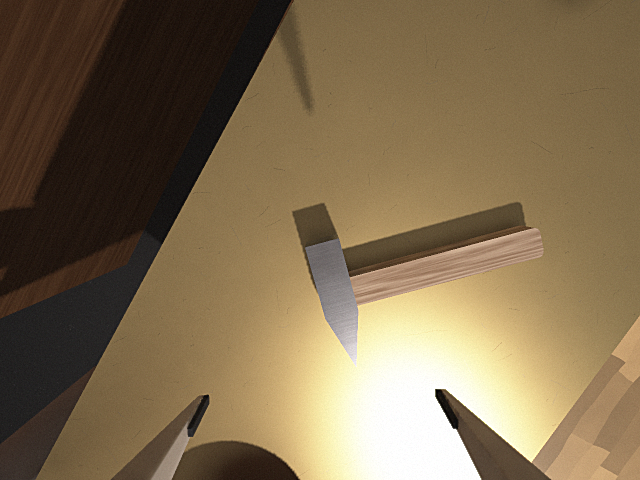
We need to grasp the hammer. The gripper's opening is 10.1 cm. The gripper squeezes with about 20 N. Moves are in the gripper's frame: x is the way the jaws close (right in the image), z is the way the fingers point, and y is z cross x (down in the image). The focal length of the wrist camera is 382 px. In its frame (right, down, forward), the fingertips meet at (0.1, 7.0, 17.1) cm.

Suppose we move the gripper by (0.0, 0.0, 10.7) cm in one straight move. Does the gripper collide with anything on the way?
No.

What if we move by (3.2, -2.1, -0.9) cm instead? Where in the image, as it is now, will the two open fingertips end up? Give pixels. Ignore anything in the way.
(277, 361) and (519, 354)

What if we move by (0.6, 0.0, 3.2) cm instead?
(237, 364) and (426, 359)
